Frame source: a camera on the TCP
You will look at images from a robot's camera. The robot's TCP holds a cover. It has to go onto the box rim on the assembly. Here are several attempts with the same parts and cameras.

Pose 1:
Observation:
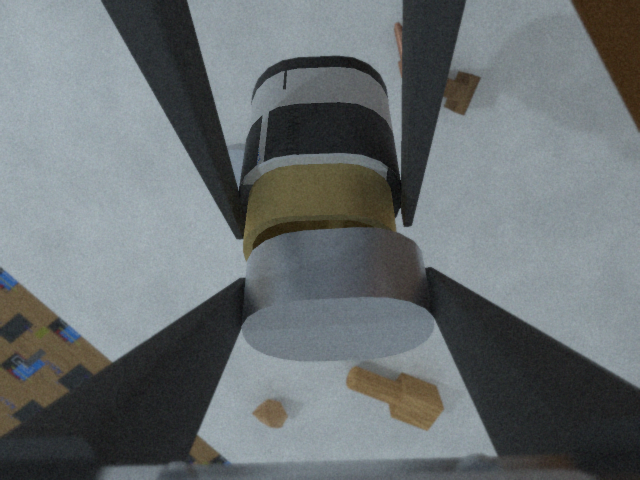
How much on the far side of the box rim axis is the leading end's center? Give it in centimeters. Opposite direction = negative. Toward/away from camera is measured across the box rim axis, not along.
+0.21
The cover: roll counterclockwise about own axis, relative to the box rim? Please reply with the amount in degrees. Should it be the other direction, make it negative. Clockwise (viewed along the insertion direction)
+2
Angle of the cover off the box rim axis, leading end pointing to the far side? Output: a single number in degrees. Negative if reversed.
-3

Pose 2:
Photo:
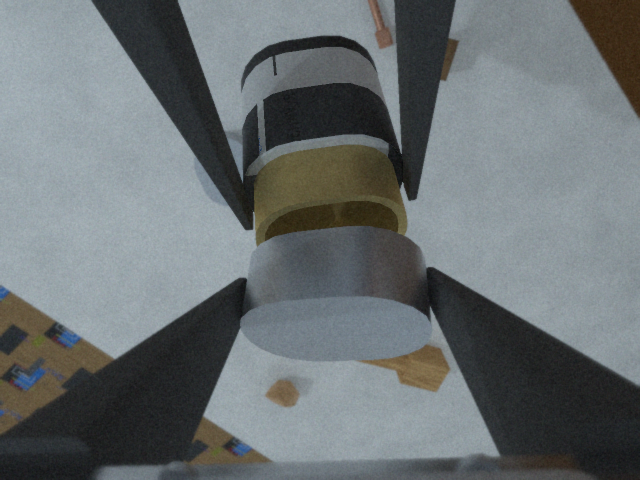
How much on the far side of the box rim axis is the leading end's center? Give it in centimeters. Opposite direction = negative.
+0.31
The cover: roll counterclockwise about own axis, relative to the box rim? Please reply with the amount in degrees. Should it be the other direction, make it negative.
+10

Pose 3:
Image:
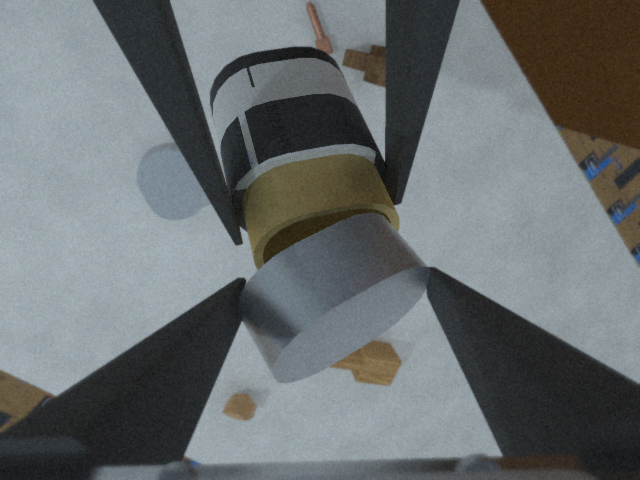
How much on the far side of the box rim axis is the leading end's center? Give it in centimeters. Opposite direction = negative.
-0.13
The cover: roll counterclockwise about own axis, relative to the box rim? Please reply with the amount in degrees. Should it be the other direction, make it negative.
0
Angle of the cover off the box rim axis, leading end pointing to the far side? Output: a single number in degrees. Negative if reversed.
-3

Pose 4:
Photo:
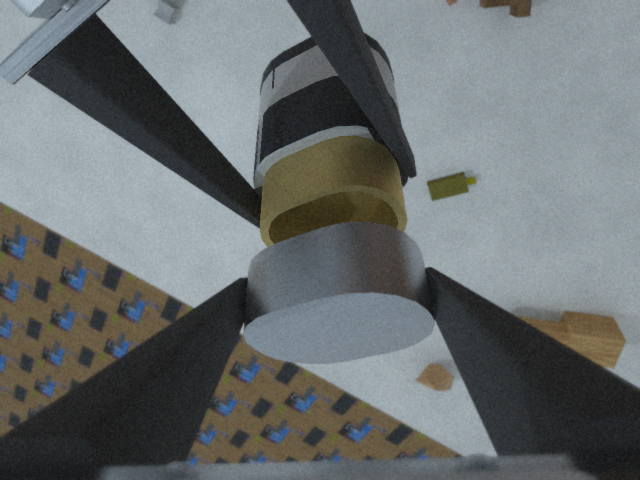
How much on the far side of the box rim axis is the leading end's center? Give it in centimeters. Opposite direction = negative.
0.00
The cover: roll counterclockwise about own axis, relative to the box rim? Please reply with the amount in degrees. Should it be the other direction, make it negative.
0
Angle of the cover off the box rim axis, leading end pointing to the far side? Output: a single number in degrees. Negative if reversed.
0

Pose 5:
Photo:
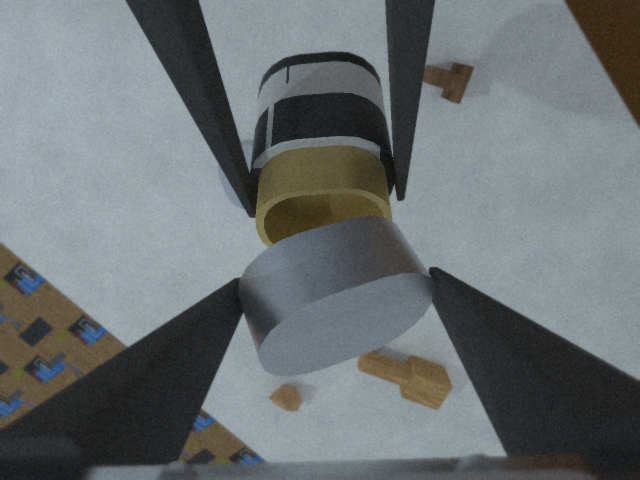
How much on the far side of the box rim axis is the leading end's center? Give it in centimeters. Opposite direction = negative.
-0.82
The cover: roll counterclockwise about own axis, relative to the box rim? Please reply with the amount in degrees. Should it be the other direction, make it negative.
-7
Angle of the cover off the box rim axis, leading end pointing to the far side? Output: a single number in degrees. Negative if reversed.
+1
